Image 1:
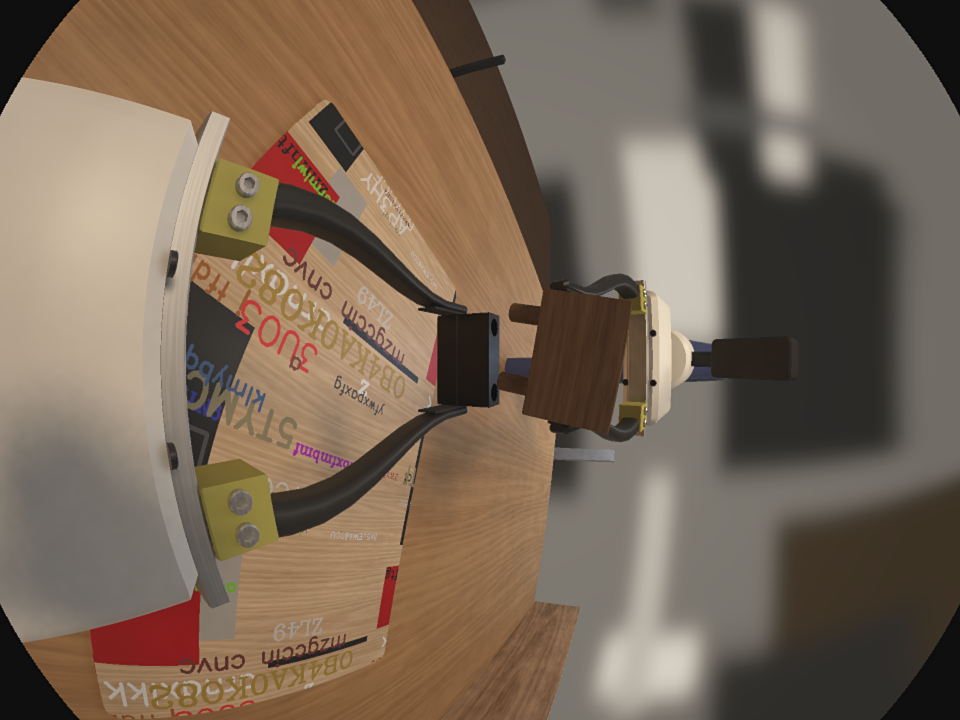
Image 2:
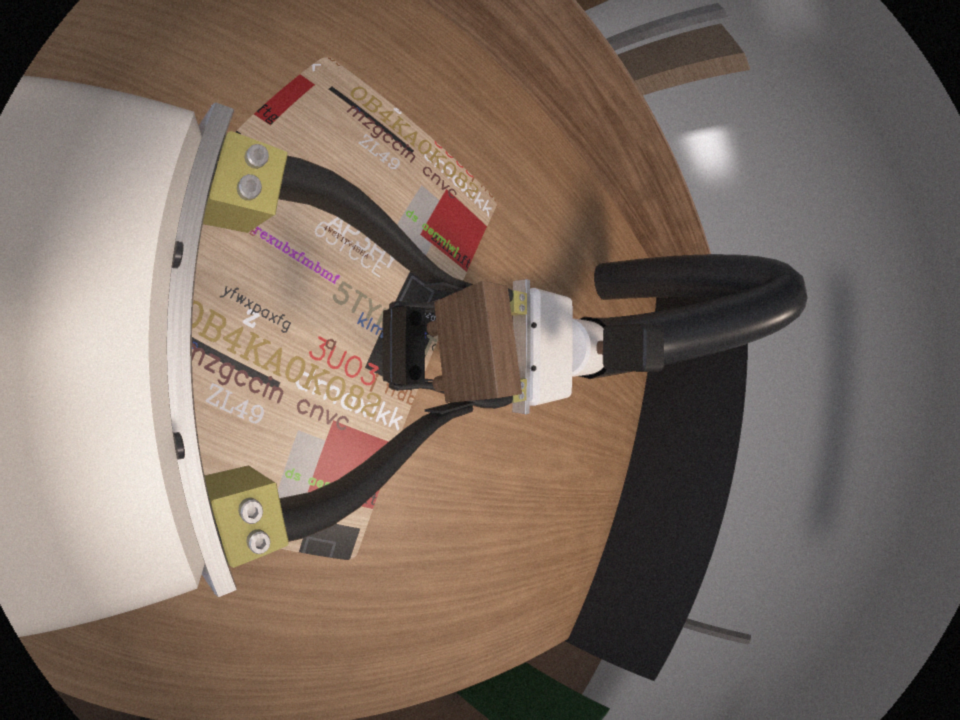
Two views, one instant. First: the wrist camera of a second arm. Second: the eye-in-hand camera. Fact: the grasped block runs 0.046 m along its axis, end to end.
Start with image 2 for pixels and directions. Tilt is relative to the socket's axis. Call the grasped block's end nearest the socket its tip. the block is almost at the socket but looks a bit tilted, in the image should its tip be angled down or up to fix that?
its tip should be angled up.

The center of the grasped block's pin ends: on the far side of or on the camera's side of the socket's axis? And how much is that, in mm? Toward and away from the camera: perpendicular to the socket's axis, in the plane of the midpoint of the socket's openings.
Far side, 6.9 mm

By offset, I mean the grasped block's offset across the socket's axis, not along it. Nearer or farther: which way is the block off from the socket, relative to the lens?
Farther

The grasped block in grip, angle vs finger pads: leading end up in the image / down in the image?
Down
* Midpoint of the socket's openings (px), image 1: [494, 359]
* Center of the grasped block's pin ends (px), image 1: [505, 346]
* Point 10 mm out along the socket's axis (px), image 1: [516, 359]
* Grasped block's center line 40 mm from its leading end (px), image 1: [605, 364]
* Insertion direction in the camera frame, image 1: [-0.91, 0.00, 0.41]
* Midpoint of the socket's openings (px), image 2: [415, 345]
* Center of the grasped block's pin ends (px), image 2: [435, 356]
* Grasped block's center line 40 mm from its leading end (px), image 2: [492, 340]
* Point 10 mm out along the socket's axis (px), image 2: [426, 345]
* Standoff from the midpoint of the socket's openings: 7.6 mm
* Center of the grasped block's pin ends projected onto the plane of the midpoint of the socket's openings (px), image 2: [426, 356]
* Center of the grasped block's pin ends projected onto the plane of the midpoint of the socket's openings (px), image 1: [488, 346]
